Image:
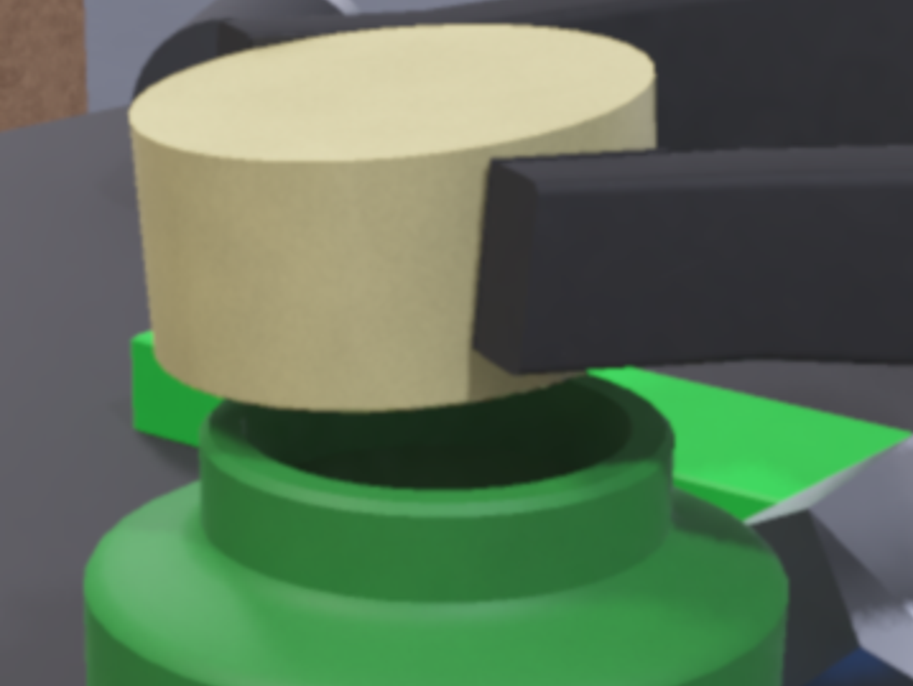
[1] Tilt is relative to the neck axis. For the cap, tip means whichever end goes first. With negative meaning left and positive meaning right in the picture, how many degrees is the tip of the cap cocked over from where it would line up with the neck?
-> 4°
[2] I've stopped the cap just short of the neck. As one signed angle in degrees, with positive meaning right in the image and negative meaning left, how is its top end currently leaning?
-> -4°
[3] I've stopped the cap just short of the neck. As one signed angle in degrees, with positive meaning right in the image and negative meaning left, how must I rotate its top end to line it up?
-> 4°
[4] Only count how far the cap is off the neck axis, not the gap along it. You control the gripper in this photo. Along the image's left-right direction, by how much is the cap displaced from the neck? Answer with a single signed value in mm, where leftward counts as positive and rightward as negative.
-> +3.8 mm
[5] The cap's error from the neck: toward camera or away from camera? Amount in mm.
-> Away from camera, 7.6 mm.
